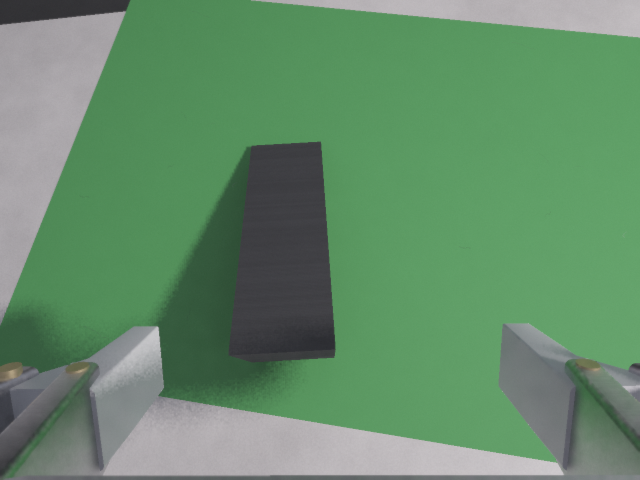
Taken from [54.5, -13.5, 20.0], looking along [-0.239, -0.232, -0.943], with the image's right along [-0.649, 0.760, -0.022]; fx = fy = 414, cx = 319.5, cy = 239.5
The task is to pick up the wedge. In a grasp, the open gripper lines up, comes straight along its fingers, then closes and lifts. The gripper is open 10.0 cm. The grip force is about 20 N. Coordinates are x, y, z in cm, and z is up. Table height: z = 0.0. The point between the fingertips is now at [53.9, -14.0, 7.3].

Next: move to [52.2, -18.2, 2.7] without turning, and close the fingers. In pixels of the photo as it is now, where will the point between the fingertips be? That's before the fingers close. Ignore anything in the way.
[280, 267]

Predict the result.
It's held firmly, and lifts cleanly.
